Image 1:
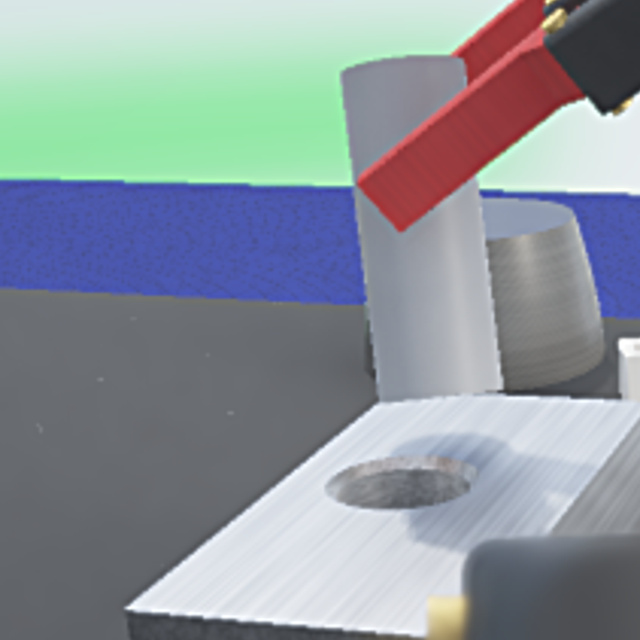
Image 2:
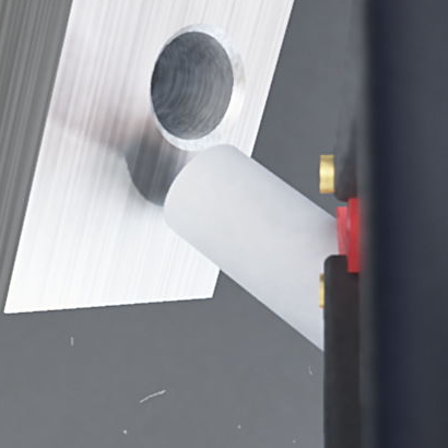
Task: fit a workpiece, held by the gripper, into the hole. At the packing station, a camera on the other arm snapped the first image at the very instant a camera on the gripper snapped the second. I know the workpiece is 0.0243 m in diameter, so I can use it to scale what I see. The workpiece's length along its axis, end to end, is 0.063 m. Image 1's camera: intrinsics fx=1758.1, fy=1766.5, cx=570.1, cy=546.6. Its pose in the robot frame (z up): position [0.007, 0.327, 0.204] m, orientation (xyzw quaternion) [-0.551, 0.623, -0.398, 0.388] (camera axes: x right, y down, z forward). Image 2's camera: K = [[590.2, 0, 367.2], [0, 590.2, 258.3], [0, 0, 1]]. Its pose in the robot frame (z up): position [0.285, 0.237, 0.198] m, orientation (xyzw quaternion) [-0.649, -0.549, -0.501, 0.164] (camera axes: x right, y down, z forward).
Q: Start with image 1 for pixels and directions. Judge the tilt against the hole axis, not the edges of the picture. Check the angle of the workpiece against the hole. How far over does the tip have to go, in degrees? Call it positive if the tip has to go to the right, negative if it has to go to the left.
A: -2°

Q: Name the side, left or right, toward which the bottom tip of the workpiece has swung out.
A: right

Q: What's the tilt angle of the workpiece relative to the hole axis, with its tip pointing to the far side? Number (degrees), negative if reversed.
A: -18

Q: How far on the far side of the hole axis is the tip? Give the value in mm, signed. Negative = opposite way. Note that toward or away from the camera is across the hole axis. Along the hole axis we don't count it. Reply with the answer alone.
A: 19.8

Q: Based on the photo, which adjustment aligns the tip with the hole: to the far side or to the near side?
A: Near side

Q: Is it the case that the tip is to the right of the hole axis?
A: Yes
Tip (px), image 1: (441, 397)
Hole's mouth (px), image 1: (402, 481)
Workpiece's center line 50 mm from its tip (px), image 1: (410, 138)
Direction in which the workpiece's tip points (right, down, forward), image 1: [0.11, 0.99, 0.09]
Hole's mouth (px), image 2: (201, 89)
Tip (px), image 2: (205, 189)
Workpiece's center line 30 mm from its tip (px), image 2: (302, 263)
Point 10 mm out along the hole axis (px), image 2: (232, 98)
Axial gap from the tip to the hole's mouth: 9.6 mm
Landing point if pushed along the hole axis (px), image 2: (176, 177)
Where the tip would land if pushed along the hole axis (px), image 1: (444, 443)

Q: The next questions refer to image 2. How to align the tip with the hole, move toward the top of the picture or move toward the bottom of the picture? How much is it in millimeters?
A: Up, 21.6 mm
